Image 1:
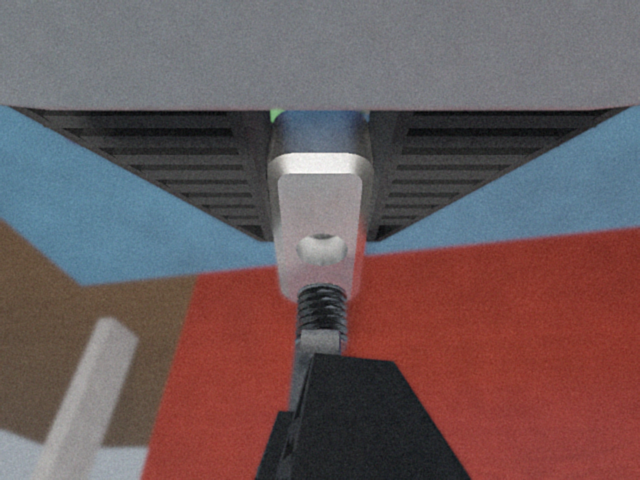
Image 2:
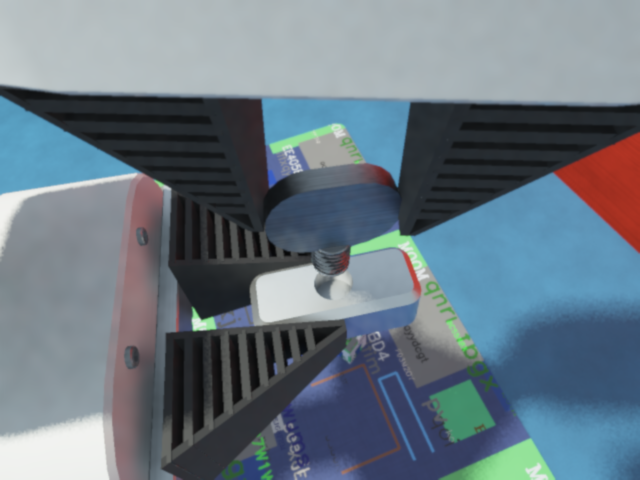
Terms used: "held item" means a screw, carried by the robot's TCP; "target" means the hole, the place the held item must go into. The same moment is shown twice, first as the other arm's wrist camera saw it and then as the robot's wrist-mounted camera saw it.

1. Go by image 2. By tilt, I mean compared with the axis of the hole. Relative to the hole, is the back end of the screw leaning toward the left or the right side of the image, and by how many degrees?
Toward the right side, 5 degrees
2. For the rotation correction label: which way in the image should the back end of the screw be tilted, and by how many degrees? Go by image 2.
Left, 5°
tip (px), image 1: [322, 293]
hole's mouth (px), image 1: [322, 250]
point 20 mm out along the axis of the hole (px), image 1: [322, 337]
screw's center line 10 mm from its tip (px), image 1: [321, 343]
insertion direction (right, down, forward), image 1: [0.00, -0.77, 0.64]
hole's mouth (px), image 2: [333, 282]
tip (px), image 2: [330, 261]
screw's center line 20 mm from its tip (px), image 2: [332, 212]
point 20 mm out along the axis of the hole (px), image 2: [327, 240]
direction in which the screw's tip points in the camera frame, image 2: [0.00, 0.58, 0.81]
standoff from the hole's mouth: 10.7 mm
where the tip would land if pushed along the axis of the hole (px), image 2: [333, 282]
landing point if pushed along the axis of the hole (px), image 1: [322, 250]
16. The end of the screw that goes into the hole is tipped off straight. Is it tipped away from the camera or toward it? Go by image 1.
toward
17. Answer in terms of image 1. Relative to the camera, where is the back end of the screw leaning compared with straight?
Away from the camera
